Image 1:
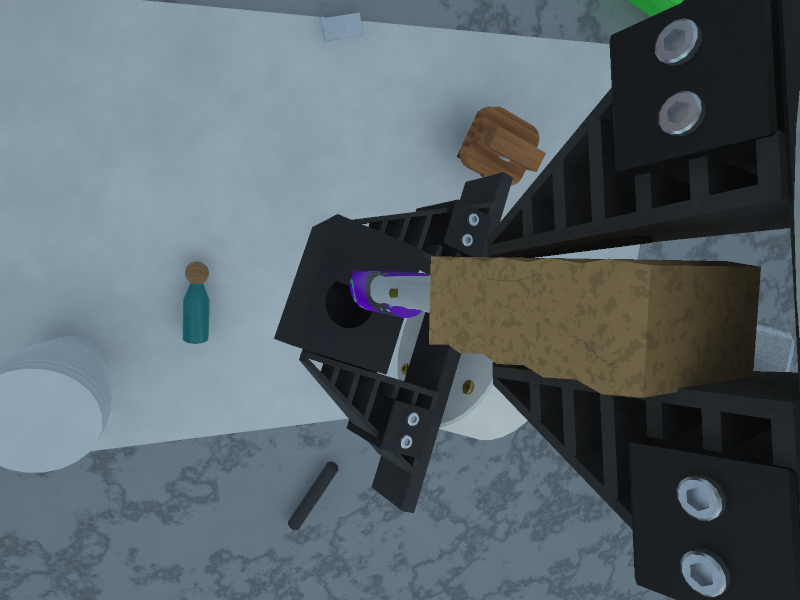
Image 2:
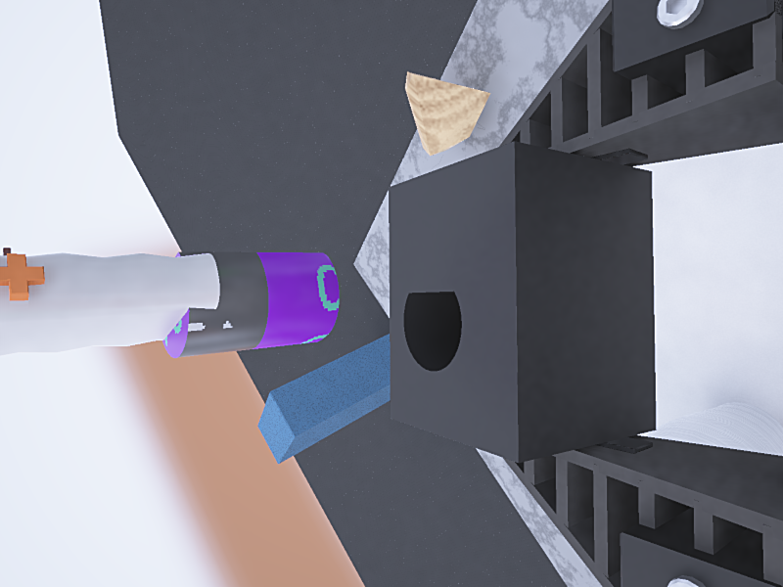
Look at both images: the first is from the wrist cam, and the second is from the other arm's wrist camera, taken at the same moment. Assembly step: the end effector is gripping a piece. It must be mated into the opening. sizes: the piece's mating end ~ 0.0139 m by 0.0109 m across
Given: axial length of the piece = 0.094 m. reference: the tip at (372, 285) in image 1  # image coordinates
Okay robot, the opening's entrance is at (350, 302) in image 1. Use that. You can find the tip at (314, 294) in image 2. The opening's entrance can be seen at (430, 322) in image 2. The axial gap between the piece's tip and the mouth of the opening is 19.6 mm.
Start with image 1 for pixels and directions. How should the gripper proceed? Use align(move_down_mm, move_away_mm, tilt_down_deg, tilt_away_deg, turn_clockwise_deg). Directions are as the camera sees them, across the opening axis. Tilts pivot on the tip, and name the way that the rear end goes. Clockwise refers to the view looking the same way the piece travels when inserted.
align(4.9, -0.1, -5, -5, 20)
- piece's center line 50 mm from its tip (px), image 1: (483, 299)
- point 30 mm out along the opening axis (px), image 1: (386, 303)
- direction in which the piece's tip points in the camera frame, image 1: [-0.48, -0.08, 0.87]
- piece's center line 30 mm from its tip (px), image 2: (76, 305)
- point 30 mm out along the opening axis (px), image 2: (247, 328)
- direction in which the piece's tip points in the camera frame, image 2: [0.78, -0.04, 0.62]
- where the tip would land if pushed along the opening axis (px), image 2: (424, 294)
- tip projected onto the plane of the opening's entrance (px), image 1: (349, 286)
